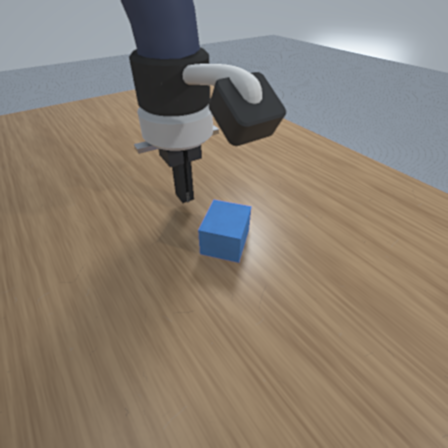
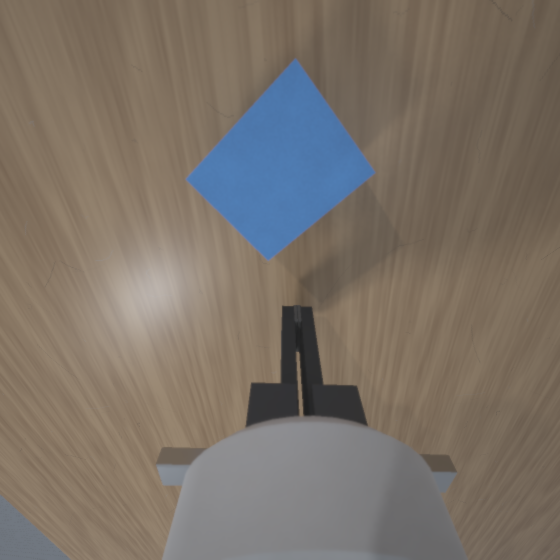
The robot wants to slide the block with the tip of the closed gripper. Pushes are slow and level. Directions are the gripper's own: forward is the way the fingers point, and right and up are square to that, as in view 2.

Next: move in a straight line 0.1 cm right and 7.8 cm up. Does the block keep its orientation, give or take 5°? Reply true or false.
false
